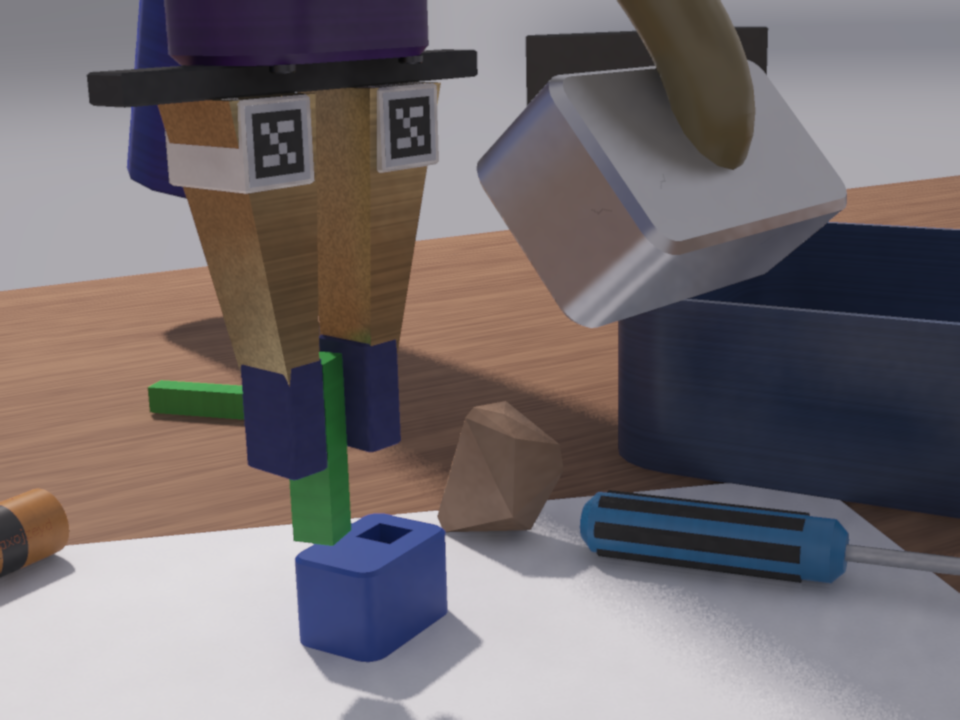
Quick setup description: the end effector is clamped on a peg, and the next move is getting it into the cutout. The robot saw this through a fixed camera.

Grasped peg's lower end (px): (322, 535)
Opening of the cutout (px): (384, 533)
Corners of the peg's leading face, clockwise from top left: (293, 541), (312, 525), (351, 530), (333, 546)
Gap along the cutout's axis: 7.8 mm
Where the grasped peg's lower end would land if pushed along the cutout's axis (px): (324, 568)
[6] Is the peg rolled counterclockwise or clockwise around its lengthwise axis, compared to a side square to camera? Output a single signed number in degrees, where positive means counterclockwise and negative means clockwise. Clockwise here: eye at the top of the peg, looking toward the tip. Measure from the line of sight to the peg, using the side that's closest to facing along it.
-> -27
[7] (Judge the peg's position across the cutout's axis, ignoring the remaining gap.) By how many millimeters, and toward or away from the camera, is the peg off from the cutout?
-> 18.3 mm toward the camera.
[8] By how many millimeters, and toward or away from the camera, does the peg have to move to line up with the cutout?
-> 18.3 mm away from the camera.
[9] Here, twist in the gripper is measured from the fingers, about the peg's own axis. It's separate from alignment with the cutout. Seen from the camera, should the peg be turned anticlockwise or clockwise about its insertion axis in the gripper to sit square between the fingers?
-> Clockwise
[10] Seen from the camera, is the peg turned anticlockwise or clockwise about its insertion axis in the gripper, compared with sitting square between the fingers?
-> Anticlockwise
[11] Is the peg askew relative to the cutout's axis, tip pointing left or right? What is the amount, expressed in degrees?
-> 0 degrees
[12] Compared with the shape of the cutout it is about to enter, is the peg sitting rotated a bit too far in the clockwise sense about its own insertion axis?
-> No
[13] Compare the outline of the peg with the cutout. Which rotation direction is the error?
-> Counterclockwise
